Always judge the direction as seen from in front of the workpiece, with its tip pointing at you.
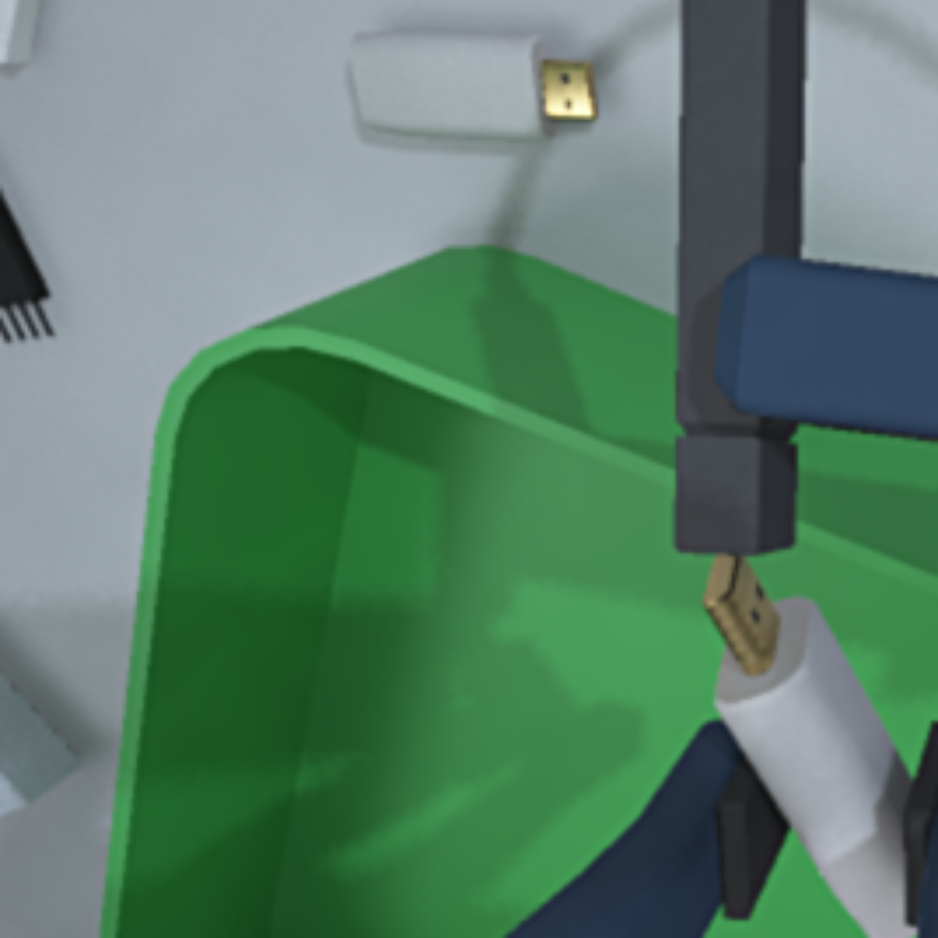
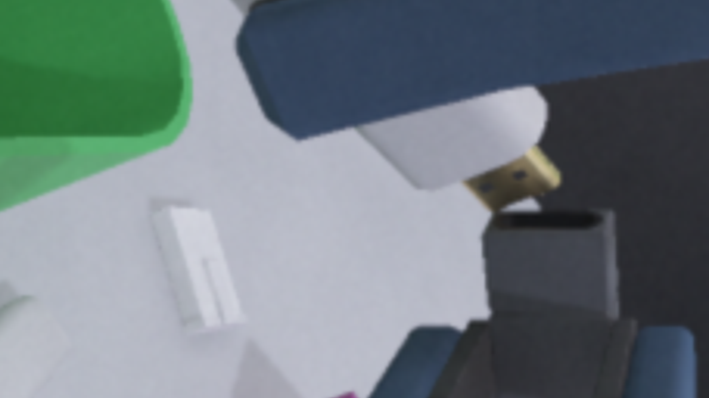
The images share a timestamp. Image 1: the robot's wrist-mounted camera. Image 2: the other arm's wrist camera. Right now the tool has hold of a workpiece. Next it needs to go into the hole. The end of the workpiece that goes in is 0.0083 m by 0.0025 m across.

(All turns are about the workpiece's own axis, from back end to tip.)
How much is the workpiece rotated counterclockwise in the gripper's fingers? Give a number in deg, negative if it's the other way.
9
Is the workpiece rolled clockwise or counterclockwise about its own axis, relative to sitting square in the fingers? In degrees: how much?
9 deg counterclockwise
